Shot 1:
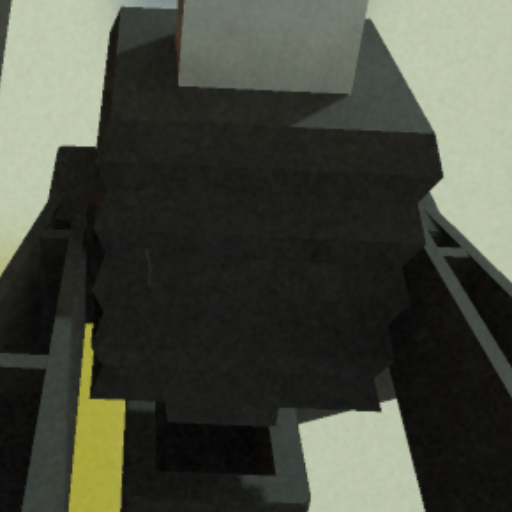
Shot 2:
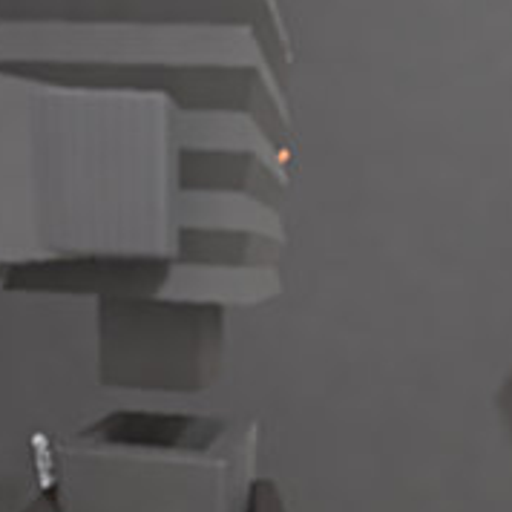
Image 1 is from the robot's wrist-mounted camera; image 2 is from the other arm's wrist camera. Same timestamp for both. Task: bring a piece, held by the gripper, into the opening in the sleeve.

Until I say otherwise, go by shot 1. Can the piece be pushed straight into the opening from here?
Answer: Yes. It's lined up and straight, so guide it straight in.

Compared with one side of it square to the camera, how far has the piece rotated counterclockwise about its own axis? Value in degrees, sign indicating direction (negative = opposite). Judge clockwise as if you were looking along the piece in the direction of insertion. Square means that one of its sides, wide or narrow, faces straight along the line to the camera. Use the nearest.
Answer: 9

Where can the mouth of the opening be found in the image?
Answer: (212, 424)

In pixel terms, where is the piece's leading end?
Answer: (217, 384)

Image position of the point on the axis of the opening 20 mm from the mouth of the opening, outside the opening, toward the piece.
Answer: (224, 330)

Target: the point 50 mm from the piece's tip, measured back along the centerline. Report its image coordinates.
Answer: (252, 99)

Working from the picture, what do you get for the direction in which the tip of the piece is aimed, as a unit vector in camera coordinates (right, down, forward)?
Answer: [-0.04, 0.87, 0.49]

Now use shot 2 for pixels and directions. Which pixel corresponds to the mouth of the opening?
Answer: (165, 432)

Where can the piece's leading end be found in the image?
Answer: (164, 381)

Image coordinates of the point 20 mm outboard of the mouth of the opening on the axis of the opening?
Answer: (164, 313)

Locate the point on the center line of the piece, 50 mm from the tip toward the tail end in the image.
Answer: (163, 36)

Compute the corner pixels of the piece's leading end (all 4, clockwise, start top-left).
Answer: (103, 386), (136, 371), (218, 377), (198, 393)

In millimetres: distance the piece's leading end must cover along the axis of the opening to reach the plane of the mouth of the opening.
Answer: 8.9 mm

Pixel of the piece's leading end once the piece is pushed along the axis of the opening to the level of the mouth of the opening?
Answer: (165, 432)

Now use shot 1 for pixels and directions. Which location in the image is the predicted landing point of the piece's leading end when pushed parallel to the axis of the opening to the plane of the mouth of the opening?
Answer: (212, 424)
